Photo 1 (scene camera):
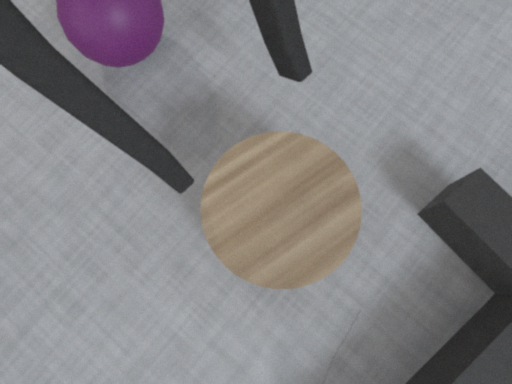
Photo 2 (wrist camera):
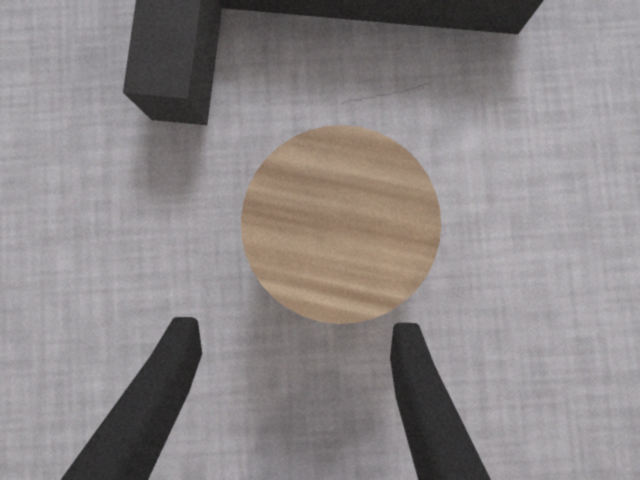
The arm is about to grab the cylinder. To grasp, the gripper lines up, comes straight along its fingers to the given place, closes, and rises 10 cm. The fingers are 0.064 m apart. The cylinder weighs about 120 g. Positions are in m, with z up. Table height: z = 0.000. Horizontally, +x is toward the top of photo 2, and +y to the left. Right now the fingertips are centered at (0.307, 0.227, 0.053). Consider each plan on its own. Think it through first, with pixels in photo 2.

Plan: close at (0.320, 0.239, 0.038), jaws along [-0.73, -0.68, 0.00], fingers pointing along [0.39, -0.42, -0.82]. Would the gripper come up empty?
Open fingertips: (205, 236) and (323, 365)
Their height above the table: 0.038 m
Way in: clear.
The fingers overlap it by 0.004 m from their tips.
They only catch its edge, so the first finger pushes it aside.
Answer: Yes.

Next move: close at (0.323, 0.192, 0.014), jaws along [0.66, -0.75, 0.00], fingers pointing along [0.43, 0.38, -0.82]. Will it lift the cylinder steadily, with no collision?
Open fingertips: (327, 344) and (442, 241)
Their height above the table: 0.014 m
Way in: clear.
The fingers overlap it by 0.017 m from their tips.
They meet a corner or a slope.
That's too steep for friction to hold.
Answer: No.
